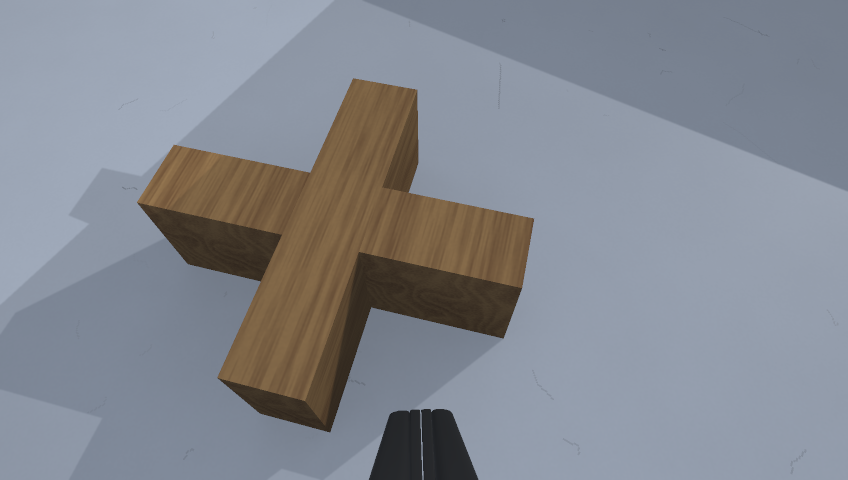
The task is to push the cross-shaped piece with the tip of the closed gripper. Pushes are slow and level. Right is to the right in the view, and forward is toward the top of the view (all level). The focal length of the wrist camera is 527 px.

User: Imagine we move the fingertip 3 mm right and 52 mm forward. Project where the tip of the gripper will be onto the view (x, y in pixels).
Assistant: [435, 195]

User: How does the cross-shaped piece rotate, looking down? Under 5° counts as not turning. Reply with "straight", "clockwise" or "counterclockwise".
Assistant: counterclockwise
